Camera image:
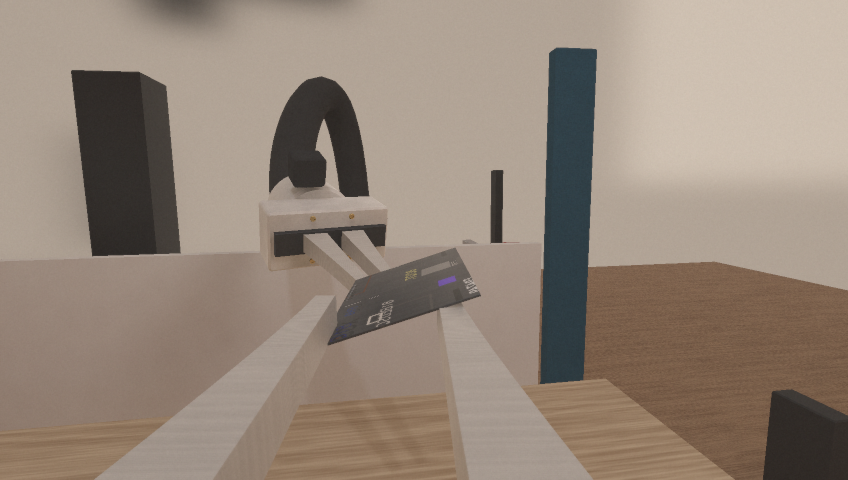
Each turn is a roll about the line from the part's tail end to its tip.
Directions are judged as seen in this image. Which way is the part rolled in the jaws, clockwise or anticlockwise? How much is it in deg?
18° anticlockwise
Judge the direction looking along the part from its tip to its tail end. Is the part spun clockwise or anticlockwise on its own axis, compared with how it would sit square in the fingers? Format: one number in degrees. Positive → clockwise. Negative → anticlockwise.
+18
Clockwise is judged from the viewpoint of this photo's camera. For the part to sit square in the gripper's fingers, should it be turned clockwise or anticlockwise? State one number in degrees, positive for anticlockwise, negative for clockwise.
-18
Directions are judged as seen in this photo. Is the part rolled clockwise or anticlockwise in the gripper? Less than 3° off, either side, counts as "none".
anticlockwise
